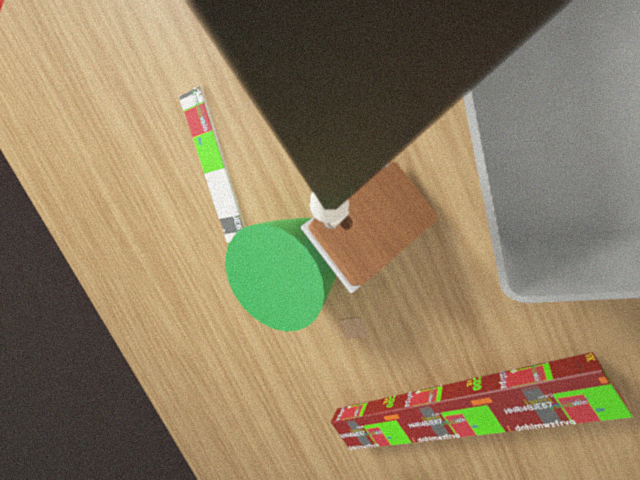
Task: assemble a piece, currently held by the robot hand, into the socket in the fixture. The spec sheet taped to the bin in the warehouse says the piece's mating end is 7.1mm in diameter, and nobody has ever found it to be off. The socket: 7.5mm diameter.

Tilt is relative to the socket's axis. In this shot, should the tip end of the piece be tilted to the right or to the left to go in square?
It should be tilted to the left.
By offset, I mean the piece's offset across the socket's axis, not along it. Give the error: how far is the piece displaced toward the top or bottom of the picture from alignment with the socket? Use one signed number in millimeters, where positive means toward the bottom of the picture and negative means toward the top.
+3 mm
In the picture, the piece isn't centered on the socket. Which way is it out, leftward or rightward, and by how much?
Leftward, 11 mm
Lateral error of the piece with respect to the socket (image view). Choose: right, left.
Left
